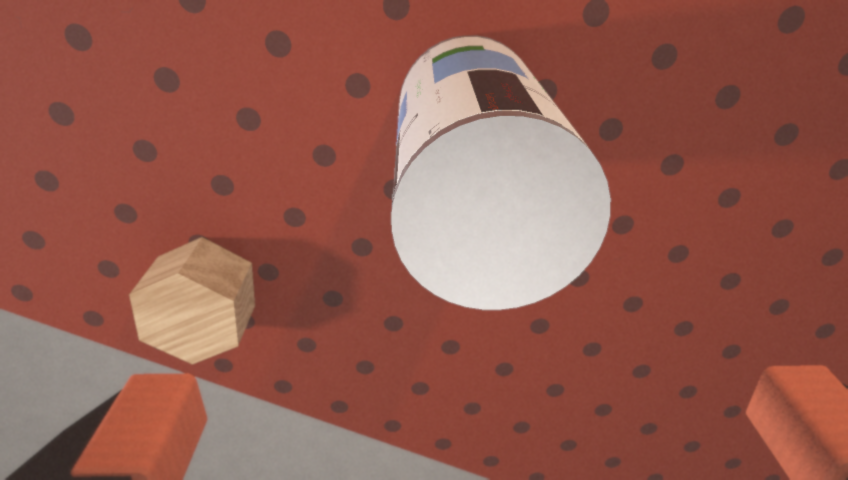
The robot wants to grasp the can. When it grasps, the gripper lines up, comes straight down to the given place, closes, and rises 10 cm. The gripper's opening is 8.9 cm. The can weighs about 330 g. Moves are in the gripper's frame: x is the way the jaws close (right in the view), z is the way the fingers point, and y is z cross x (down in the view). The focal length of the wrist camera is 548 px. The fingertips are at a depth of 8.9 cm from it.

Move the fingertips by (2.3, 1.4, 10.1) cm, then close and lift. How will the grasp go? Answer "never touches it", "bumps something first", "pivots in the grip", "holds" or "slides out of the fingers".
holds

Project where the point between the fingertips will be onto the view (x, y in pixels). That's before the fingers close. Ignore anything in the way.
(513, 197)

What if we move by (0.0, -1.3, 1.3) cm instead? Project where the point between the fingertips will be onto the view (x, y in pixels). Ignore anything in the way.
(475, 285)

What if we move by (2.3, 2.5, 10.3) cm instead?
(510, 224)

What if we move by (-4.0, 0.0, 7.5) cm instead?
(308, 194)

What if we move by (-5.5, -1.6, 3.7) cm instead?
(197, 206)

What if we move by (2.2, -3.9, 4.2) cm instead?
(579, 81)

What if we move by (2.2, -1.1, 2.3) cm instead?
(586, 259)
